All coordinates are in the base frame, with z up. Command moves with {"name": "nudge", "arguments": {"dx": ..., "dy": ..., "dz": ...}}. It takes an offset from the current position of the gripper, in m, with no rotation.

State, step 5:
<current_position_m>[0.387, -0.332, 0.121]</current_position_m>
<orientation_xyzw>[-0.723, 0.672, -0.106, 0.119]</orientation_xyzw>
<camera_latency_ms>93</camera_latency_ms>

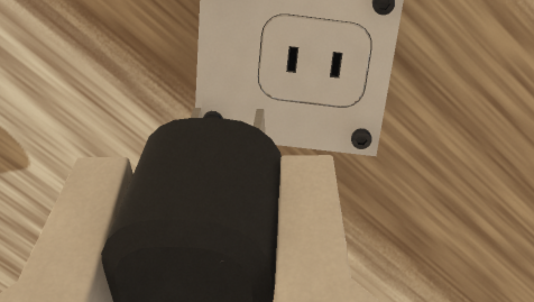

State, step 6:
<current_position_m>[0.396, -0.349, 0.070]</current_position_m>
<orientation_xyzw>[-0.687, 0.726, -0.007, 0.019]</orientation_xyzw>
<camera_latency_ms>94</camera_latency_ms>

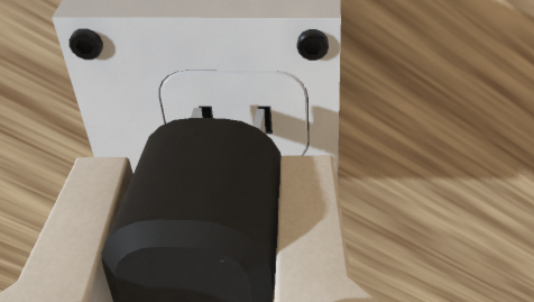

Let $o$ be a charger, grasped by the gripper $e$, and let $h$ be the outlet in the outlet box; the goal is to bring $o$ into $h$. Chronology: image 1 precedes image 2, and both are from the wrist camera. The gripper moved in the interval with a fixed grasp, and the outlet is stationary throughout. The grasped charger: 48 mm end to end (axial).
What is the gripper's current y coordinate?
-0.349
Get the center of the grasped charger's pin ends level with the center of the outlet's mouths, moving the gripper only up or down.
{"name": "nudge", "arguments": {"dx": 0.000, "dy": 0.000, "dz": -0.007}}
